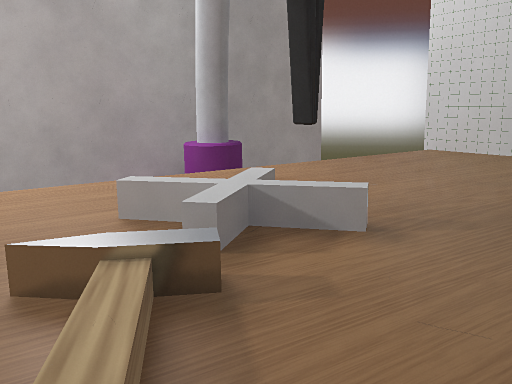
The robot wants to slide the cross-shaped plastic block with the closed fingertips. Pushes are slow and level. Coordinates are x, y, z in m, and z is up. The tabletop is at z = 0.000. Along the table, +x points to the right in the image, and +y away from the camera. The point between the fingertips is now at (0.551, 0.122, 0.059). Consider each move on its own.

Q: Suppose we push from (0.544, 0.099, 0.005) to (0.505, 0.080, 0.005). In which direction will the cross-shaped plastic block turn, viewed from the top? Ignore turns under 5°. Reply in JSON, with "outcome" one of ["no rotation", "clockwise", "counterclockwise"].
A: {"outcome": "counterclockwise"}

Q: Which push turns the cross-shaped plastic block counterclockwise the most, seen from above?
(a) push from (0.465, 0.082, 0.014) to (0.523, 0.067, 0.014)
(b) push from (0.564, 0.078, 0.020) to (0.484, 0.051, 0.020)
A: (b)

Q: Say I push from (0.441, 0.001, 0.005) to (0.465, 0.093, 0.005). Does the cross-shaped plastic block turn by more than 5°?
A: Yes.

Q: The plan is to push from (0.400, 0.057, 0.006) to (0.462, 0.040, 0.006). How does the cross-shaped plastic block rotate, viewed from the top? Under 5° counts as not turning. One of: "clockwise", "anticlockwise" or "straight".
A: straight

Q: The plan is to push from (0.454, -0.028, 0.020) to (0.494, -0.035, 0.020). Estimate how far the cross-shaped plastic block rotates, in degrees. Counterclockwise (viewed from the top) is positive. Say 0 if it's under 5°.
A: 20

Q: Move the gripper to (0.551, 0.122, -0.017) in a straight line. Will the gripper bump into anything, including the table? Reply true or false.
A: true

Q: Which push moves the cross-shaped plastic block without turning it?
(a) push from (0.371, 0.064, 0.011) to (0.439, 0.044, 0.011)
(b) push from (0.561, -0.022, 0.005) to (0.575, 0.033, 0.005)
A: (a)

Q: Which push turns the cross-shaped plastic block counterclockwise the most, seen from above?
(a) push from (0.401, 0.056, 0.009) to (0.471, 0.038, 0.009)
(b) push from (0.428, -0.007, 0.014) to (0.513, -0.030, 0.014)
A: (b)

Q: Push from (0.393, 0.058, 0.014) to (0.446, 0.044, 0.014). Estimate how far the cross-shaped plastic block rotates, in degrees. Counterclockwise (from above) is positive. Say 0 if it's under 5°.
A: 0

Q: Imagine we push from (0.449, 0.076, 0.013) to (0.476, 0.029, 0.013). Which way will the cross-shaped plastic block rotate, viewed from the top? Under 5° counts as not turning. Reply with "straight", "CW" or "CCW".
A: CCW
